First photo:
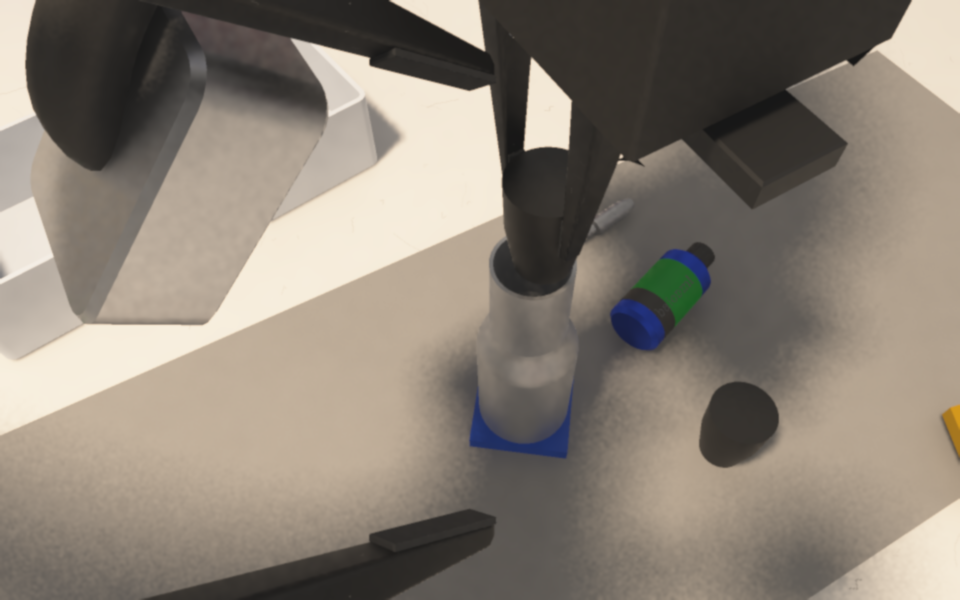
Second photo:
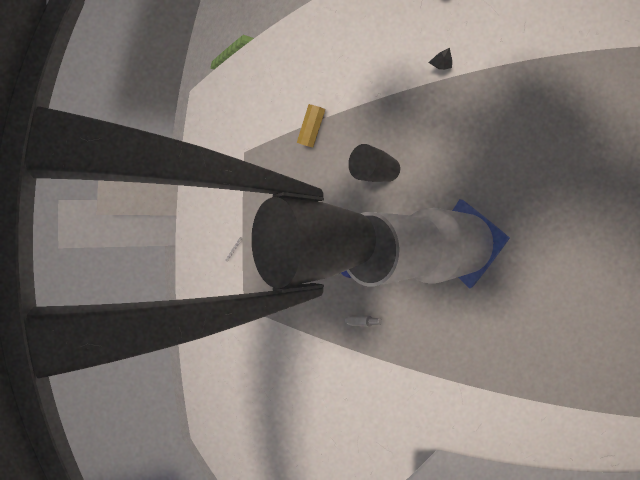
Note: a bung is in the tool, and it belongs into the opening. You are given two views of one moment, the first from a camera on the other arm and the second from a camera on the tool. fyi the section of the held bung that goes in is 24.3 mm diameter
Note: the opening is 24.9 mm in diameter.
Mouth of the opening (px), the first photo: x=532, y=263
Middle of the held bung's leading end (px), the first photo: x=543, y=260
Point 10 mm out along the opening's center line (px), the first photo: x=534, y=243
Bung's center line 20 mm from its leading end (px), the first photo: x=546, y=216
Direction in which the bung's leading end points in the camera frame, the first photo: [0.02, 0.57, 0.82]
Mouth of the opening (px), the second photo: x=367, y=249
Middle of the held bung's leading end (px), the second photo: x=355, y=238
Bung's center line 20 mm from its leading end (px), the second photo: x=312, y=240
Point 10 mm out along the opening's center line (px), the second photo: x=349, y=250
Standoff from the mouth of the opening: 5.7 mm
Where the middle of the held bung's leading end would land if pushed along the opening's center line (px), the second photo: x=365, y=238
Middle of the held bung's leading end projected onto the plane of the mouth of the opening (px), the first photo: x=542, y=270
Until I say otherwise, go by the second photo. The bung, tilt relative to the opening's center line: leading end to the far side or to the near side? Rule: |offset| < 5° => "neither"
neither
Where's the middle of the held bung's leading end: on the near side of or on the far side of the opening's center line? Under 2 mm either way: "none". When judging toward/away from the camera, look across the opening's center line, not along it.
none
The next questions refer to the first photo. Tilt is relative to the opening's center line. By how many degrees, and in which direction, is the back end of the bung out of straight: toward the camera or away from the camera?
1.5°, away from the camera
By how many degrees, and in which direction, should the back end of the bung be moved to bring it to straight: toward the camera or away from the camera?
1.5°, toward the camera
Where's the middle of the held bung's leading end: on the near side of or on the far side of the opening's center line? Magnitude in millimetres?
2.6 mm to the near side
